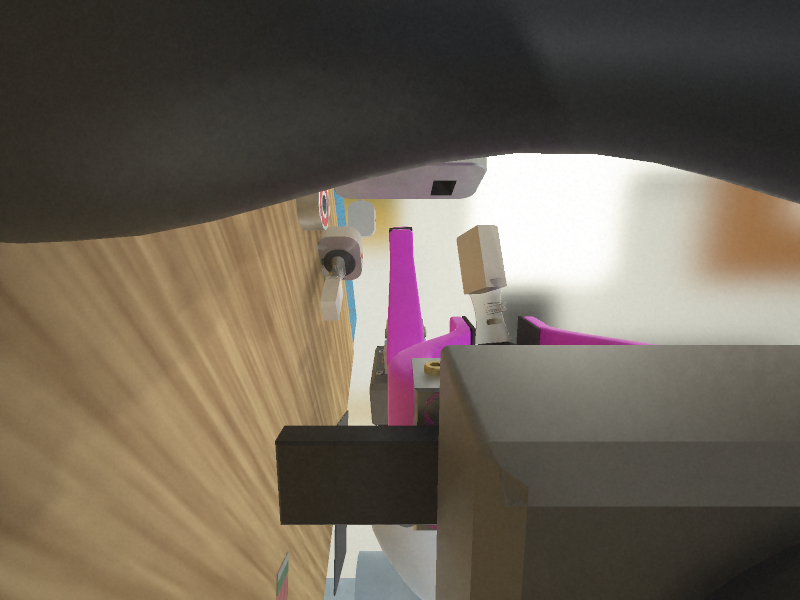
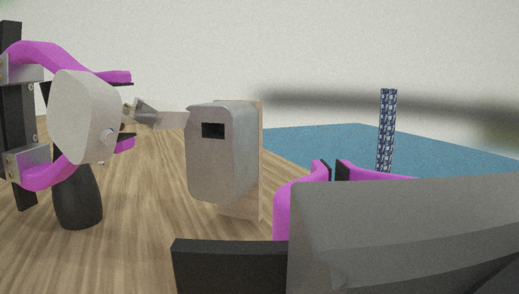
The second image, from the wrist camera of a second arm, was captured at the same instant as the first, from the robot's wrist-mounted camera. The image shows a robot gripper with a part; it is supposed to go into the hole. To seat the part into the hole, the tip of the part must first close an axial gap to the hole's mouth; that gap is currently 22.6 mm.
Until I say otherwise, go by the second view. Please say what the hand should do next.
Tilt the part's tail end 7° down in the image, pivoting on its leading end. Roll it 22° counterclockwise, as seen from its tail end. Shift the part 14.4 mm down in the image and 6.2 mm closer to the camera. Then slide it straight in.
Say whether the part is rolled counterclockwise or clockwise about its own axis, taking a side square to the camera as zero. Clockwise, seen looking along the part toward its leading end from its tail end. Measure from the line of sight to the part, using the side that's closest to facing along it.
clockwise
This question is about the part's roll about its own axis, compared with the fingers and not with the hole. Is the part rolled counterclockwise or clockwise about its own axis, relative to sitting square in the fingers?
clockwise
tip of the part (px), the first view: (476, 231)
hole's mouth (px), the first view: (442, 188)
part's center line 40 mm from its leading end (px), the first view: (489, 325)
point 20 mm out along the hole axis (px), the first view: (443, 231)
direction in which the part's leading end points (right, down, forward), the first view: [-0.11, -0.99, 0.13]
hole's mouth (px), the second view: (212, 130)
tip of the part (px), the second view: (177, 114)
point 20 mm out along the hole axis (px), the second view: (194, 136)
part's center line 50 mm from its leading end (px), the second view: (105, 114)
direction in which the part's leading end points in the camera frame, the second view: [0.41, -0.09, 0.91]
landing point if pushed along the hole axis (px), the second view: (200, 110)
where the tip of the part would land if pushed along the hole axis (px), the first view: (475, 179)
